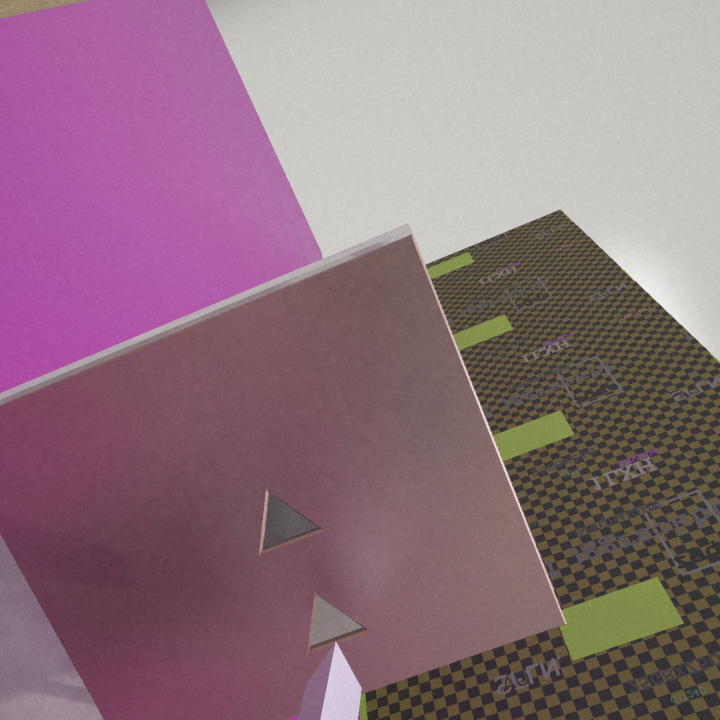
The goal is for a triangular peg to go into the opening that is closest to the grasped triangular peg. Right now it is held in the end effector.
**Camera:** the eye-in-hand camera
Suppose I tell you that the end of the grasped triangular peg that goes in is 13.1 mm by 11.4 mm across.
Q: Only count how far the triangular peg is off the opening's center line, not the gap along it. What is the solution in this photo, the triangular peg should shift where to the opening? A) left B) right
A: A
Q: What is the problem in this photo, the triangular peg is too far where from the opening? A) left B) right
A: B
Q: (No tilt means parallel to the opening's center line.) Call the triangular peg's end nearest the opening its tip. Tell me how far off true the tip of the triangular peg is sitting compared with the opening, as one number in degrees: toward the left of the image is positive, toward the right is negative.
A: -3°
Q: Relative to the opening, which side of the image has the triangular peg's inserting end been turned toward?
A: Right
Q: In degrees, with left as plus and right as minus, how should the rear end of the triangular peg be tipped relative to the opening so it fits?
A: -3°
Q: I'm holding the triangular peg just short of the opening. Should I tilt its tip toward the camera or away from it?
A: Toward the camera.
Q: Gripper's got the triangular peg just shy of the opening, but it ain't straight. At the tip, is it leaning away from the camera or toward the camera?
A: Away
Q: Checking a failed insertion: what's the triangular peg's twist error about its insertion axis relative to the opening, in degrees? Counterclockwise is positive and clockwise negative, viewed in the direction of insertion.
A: -25°
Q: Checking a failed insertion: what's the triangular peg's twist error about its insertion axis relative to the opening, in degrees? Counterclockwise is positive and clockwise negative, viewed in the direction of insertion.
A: -25°
